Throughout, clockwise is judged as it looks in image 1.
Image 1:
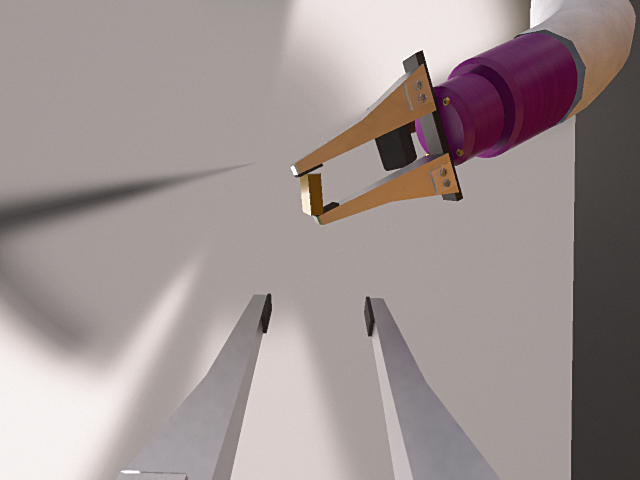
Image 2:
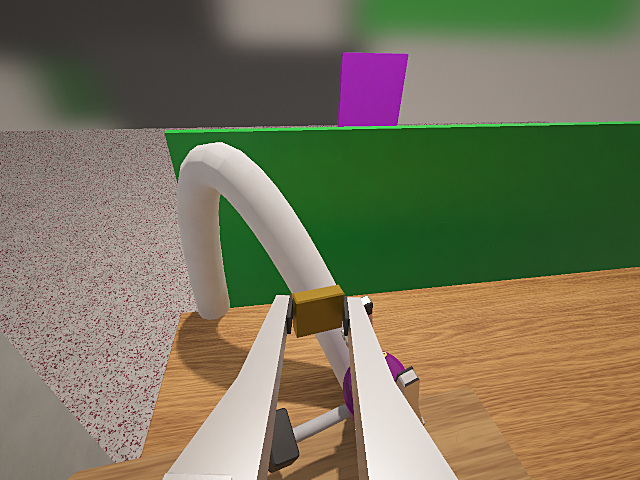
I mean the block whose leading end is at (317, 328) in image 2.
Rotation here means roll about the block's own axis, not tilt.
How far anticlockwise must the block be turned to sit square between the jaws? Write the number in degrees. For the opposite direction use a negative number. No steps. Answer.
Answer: 20
